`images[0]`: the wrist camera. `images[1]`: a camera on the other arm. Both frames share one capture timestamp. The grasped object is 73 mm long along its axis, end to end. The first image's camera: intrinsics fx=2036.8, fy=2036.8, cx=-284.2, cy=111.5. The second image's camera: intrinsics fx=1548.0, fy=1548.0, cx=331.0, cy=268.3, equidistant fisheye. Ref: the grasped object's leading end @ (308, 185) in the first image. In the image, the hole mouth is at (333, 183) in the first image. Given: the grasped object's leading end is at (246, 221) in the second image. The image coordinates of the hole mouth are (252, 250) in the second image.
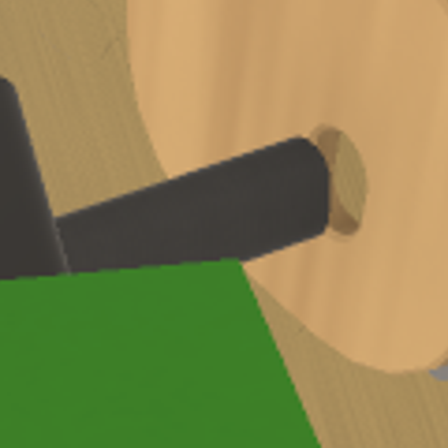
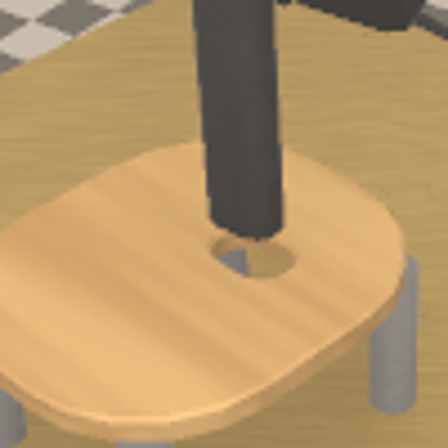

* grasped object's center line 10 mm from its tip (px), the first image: (195, 225)
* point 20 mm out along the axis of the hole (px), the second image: (241, 76)
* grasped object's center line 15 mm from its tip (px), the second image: (238, 90)
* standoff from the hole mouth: 2.8 mm
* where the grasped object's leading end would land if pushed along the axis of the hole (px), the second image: (248, 244)
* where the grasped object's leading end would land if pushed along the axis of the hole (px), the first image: (339, 175)
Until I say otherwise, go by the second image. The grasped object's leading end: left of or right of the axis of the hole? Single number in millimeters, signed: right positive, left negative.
-0.4
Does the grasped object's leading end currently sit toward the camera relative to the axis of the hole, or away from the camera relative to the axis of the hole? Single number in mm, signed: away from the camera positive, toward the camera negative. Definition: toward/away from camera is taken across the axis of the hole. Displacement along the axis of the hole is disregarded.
+1.2
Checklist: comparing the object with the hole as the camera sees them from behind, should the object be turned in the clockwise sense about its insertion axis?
Yes
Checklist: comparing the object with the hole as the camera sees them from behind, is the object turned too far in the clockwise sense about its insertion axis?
No
